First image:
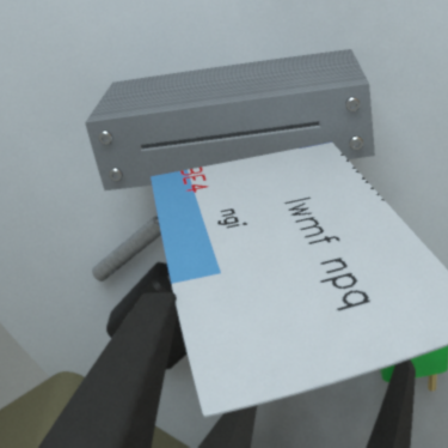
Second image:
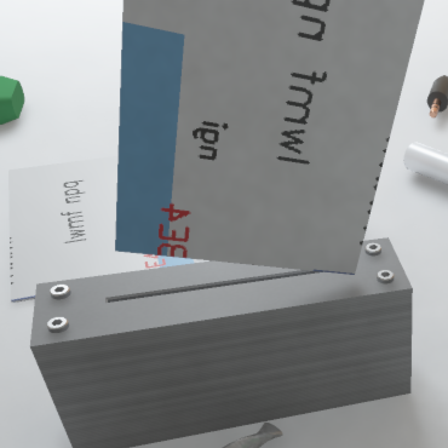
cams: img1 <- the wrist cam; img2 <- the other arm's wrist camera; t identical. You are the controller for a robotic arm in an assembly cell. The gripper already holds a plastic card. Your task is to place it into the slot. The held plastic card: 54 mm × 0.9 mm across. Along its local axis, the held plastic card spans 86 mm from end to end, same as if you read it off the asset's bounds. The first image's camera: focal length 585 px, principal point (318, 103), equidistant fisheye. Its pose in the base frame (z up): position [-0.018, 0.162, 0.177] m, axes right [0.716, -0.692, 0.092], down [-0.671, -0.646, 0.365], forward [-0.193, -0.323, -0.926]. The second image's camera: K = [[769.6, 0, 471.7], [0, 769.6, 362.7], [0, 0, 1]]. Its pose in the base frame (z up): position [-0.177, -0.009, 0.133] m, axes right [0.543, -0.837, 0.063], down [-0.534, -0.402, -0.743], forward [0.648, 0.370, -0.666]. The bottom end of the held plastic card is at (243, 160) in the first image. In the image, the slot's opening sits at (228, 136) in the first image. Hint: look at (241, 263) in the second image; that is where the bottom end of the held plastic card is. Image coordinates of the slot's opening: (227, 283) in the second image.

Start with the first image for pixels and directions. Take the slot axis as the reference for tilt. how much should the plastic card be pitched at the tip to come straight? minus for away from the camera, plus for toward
+3°

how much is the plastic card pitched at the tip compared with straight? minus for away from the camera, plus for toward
-3°

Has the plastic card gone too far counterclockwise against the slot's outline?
No

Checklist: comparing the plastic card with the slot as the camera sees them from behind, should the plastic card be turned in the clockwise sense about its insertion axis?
No

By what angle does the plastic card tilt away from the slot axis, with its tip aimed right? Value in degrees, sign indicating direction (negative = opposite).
-14

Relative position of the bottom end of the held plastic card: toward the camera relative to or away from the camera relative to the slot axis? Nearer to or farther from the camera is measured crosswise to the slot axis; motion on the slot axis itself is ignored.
Away

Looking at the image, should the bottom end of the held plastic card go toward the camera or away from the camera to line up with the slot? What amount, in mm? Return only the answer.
Toward, 3.3 mm
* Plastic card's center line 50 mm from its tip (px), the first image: (295, 258)
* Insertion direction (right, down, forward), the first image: [-0.09, -0.37, 0.93]
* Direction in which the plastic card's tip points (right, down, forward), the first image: [-0.33, -0.34, 0.88]
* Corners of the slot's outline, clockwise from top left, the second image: (112, 297), (333, 266), (334, 269), (112, 300)
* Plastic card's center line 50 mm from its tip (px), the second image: (273, 51)
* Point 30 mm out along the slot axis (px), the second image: (206, 171)
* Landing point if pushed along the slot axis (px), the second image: (246, 291)
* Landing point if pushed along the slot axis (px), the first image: (244, 147)

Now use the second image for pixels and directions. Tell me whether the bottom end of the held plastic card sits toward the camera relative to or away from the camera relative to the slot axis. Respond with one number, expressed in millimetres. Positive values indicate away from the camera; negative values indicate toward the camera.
-4.3

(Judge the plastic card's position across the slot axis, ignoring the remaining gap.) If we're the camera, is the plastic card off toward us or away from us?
toward us
